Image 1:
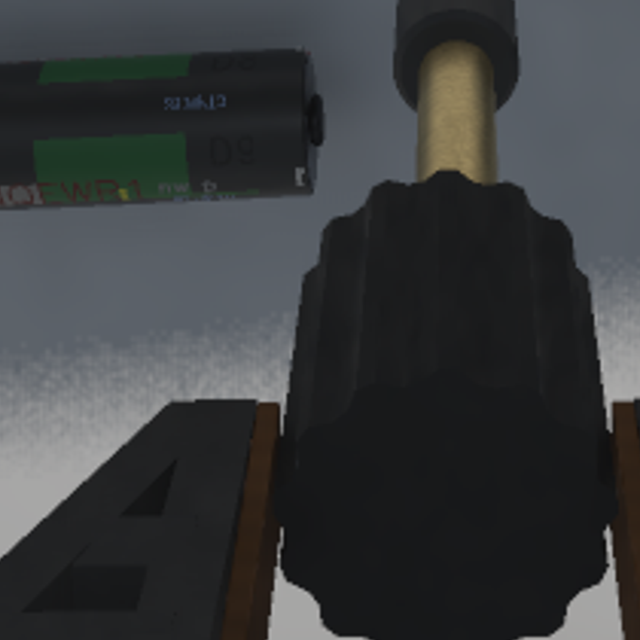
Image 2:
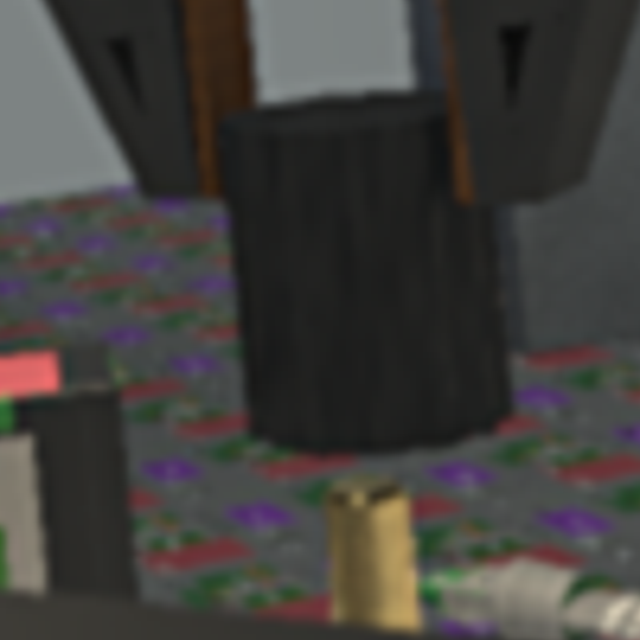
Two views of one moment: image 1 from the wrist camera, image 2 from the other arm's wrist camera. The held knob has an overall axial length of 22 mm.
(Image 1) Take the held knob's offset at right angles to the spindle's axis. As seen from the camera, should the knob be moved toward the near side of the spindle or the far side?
near

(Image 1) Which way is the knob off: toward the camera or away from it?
Away from the camera, 2.0 mm.

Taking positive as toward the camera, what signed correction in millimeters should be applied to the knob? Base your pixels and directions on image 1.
+2.0 mm

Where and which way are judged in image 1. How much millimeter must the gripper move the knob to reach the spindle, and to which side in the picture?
0.8 mm to the right
